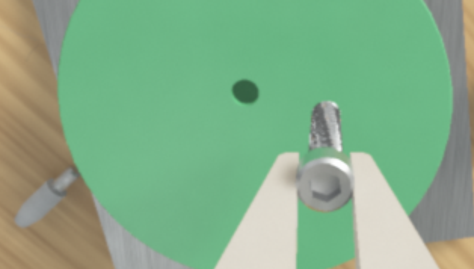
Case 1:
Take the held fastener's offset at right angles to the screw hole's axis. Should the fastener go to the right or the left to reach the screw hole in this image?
The left

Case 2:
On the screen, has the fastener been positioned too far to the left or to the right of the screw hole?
It has been positioned too far to the right.

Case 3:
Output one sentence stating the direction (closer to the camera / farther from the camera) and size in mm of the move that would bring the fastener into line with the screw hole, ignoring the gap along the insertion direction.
Move it 6.7 mm farther from the camera.

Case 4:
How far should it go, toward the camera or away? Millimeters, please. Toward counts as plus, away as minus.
-6.7 mm

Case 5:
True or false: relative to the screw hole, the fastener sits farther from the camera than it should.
False
